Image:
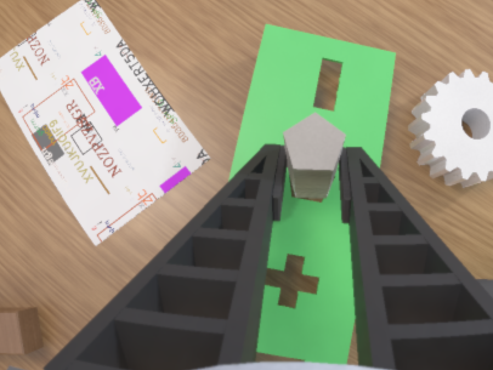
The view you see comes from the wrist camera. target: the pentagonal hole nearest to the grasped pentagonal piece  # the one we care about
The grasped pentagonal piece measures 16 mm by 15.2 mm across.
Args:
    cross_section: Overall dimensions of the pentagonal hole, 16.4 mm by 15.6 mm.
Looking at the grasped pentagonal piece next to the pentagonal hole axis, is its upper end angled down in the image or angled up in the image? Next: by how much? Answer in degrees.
4° up

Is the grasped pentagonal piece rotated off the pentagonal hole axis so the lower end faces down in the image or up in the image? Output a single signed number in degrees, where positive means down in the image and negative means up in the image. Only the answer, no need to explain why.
4

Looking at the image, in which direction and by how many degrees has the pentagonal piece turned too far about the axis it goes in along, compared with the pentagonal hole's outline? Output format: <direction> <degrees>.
counterclockwise 8

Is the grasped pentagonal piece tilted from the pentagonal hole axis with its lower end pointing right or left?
right

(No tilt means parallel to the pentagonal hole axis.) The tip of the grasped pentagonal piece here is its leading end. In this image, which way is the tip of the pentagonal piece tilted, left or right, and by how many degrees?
Right, 6 degrees

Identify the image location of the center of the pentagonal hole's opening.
(310, 179)

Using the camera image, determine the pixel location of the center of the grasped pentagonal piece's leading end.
(311, 177)

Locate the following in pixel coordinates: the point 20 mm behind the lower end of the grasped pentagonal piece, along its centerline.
(312, 162)

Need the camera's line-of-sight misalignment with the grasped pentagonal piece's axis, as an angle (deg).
13

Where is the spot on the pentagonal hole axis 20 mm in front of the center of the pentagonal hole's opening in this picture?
(318, 170)

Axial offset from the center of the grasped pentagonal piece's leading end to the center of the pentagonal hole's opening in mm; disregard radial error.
Hard to tell from nearly end-on: about 0 to 14 mm. A side view would help.

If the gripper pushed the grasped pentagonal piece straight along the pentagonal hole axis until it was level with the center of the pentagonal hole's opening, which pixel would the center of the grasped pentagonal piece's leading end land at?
(309, 179)

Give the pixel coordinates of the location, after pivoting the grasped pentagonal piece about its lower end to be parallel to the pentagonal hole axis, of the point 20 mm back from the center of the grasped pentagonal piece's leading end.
(320, 168)
